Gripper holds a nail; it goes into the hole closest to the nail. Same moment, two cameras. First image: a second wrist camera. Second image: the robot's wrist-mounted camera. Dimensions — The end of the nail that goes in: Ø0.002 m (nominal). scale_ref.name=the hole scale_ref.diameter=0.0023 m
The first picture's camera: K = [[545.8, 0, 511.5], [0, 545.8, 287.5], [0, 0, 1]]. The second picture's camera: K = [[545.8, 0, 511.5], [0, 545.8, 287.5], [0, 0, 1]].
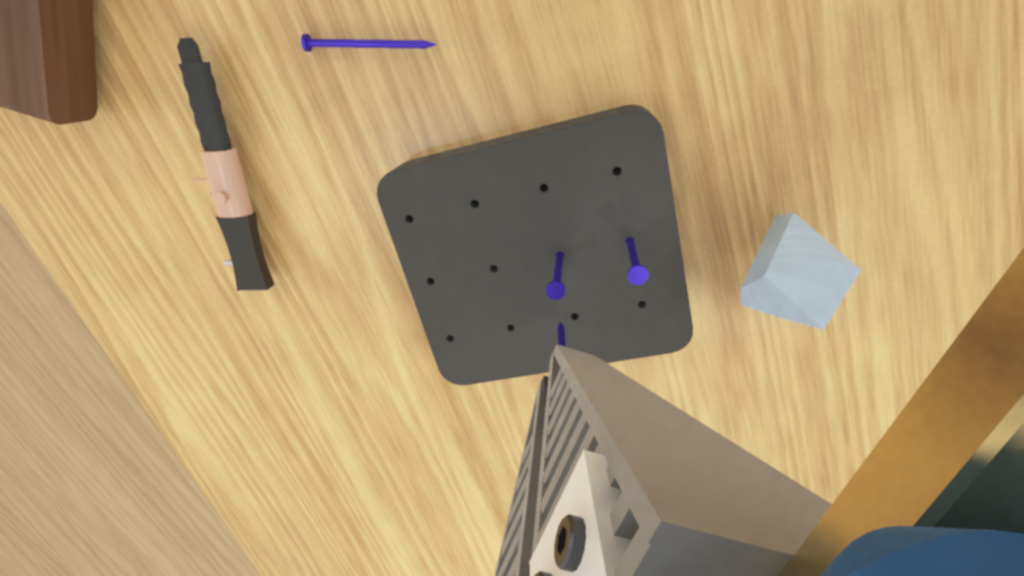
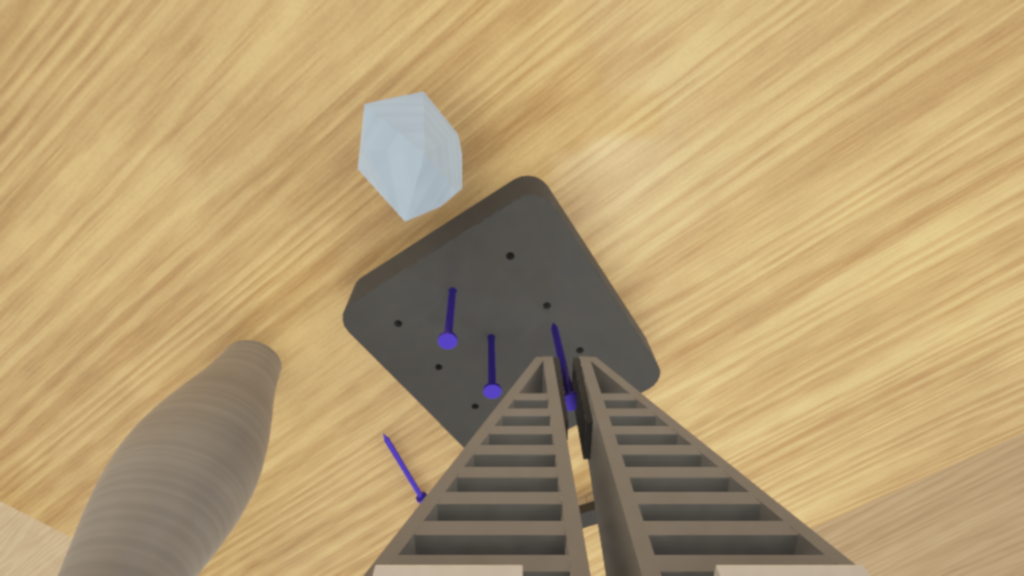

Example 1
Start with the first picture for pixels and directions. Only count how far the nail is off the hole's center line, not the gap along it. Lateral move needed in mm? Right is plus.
3.8 mm
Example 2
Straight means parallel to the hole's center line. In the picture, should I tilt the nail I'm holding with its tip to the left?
No
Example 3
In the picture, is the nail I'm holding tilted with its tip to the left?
Yes
